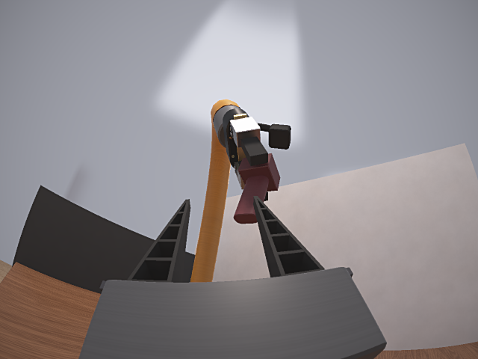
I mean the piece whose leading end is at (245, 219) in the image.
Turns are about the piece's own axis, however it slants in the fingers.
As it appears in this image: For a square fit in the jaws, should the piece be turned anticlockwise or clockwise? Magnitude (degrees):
17° clockwise

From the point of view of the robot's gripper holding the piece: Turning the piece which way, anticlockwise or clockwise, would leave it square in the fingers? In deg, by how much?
17° anticlockwise

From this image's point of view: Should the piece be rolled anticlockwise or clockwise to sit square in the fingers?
clockwise
